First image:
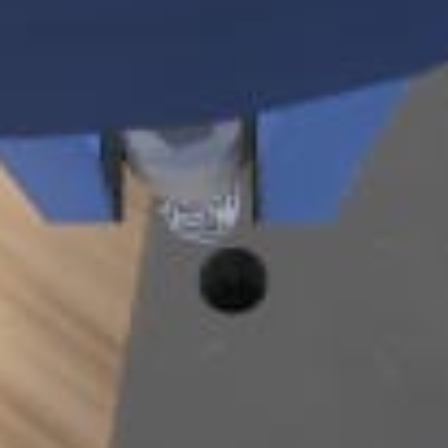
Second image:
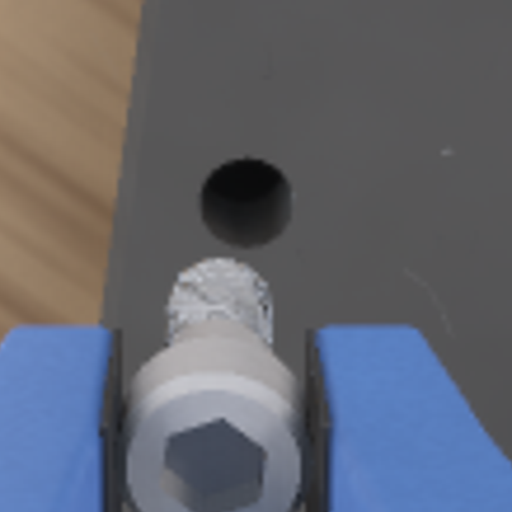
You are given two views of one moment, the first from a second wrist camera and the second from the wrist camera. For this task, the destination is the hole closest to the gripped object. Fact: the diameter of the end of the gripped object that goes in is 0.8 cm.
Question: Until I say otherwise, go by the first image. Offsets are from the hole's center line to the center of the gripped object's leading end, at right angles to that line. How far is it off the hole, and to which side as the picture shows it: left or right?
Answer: 2.7 mm to the left
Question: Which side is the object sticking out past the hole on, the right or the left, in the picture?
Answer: left
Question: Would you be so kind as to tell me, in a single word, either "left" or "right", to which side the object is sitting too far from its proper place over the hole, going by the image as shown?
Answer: left
